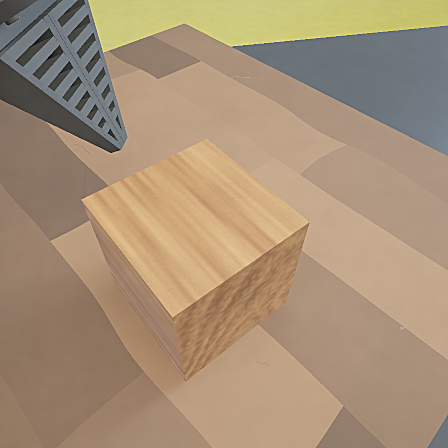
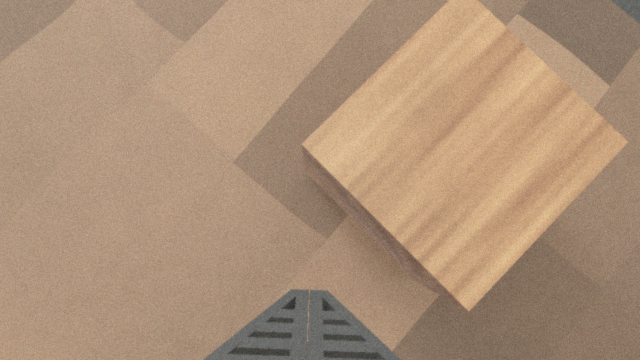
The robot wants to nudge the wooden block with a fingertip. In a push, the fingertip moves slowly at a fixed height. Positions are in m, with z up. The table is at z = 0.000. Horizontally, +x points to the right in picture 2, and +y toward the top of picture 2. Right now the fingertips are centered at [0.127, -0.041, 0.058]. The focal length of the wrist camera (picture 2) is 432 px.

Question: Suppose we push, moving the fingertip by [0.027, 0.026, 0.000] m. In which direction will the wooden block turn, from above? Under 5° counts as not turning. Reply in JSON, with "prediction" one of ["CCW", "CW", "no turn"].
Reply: {"prediction": "no turn"}

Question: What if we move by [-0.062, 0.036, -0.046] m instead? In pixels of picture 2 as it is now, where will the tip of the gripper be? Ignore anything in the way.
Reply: [148, 183]

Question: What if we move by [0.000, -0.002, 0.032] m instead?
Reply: [307, 336]

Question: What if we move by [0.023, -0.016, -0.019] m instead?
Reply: [383, 339]
